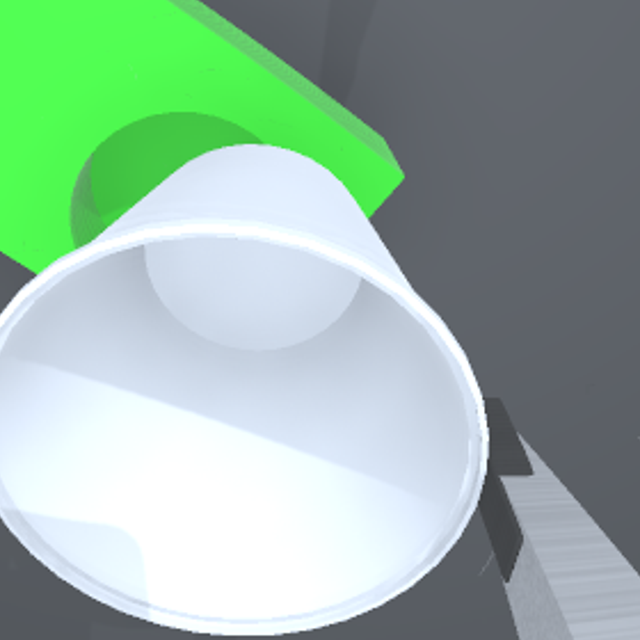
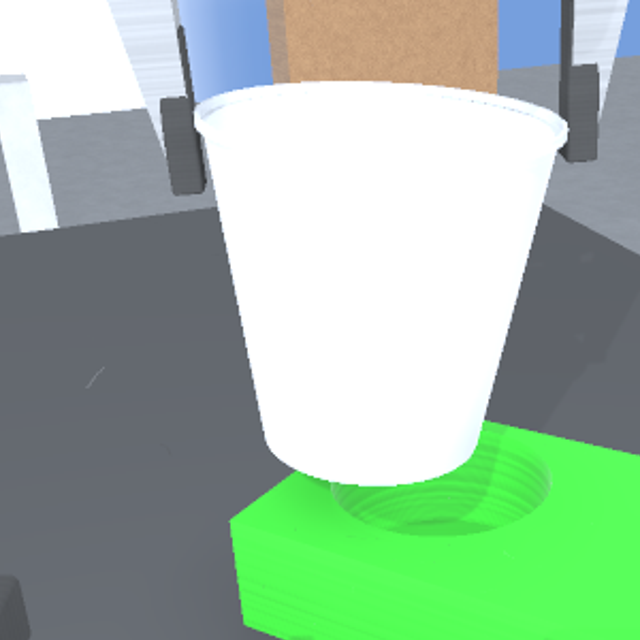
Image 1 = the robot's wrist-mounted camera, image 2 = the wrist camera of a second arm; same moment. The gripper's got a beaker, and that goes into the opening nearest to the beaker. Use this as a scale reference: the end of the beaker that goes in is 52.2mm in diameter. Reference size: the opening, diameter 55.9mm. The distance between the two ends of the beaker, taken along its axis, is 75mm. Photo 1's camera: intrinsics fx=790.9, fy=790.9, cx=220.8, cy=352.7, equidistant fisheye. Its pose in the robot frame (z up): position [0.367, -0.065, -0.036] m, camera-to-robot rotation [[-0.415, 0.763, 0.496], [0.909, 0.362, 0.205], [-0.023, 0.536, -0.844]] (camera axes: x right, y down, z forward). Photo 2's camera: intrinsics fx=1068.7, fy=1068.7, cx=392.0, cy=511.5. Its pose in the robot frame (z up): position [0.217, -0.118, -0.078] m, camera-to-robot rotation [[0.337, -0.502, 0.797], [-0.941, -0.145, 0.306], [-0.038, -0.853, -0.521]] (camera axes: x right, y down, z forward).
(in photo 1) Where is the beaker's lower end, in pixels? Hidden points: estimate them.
[254, 254]
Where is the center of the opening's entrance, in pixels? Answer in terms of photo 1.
[183, 223]
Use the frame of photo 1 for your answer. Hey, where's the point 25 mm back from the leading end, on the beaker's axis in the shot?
[246, 307]
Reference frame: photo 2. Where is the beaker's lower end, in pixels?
[371, 433]
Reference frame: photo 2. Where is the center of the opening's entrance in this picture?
[440, 476]
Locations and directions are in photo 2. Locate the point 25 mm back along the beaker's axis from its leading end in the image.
[374, 338]
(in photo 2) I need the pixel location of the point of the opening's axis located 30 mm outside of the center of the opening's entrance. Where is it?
[438, 367]
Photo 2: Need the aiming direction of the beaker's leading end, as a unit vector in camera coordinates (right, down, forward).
[-0.04, 0.86, 0.52]
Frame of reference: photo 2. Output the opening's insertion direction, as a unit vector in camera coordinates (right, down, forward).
[0.04, 0.85, 0.52]
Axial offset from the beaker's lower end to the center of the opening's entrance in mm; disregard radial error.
12.8 mm
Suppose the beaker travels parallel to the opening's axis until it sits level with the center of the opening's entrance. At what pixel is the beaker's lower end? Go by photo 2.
[373, 478]
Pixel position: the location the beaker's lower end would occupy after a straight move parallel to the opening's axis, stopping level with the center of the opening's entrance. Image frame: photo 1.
[253, 231]
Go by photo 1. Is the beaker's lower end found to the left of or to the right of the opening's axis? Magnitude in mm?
16.8 mm right
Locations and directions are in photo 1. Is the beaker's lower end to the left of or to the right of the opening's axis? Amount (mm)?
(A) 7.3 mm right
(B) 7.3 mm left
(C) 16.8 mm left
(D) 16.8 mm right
D
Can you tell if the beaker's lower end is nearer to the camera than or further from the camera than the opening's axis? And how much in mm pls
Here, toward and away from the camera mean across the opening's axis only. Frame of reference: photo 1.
0.9 mm further
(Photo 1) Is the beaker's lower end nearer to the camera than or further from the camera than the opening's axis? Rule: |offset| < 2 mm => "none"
none
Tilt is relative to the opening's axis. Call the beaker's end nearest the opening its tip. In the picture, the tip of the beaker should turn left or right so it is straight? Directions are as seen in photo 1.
left
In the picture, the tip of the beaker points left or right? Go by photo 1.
right
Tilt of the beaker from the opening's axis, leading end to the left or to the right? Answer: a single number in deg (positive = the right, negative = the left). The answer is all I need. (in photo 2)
-4.4
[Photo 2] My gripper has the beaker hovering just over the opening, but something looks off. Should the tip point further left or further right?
Further right.
